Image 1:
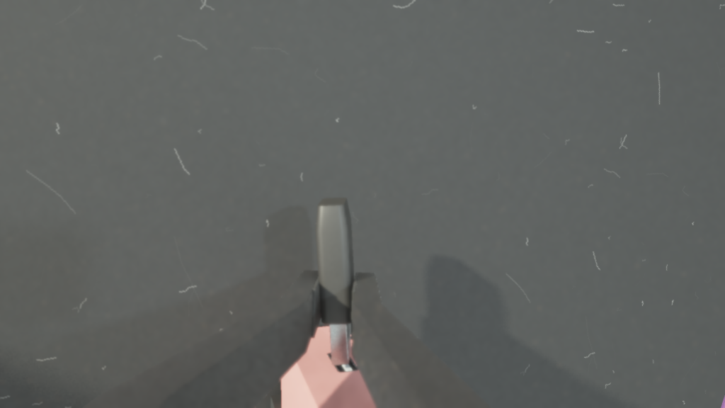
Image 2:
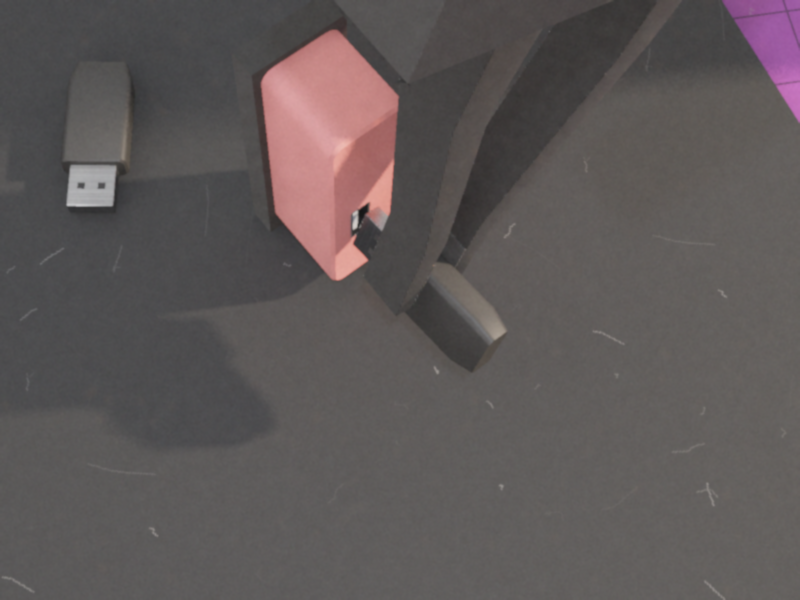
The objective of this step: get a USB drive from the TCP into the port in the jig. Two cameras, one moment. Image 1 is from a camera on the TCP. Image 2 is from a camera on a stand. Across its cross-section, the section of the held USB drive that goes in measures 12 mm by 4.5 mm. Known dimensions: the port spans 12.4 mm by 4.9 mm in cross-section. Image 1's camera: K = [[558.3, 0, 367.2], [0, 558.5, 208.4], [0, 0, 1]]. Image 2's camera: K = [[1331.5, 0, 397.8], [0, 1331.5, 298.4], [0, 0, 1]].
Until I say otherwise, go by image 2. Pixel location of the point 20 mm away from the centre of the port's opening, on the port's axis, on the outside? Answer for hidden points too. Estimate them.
(413, 281)
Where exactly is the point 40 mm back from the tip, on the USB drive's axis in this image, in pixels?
(481, 344)
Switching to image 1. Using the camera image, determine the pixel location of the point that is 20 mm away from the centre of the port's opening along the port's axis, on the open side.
(342, 291)
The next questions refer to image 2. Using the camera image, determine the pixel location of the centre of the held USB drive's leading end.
(365, 224)
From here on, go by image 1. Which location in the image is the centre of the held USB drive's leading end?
(341, 355)
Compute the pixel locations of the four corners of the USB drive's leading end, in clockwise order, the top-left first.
(335, 347), (351, 346), (348, 365), (331, 365)
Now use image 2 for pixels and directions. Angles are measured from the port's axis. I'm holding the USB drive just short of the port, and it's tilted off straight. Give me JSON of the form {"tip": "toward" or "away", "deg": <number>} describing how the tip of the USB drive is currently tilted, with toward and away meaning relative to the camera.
{"tip": "toward", "deg": 2}
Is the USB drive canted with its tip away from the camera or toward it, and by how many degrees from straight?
Tip toward the camera, 2°
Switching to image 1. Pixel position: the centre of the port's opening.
(342, 361)
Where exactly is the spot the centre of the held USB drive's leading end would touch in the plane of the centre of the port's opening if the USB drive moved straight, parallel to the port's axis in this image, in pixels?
(341, 361)
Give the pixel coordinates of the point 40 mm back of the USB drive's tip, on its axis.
(333, 211)
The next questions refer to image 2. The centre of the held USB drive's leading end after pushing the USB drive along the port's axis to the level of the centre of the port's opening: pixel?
(360, 219)
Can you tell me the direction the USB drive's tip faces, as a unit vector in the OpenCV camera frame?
[-0.67, -0.69, 0.25]
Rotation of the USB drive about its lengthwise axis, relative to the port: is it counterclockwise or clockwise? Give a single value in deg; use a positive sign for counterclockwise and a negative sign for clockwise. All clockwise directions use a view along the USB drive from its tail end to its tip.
-20
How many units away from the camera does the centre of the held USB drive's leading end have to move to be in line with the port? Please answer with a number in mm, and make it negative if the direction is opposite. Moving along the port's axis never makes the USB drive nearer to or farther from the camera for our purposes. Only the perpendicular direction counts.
0
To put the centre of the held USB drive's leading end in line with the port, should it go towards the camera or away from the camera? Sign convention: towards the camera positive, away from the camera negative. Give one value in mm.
0
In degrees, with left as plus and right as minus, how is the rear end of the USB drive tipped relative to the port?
-3°
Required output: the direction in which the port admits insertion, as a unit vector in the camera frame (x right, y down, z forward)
[-0.63, -0.73, 0.28]
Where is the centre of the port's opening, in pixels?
(360, 219)
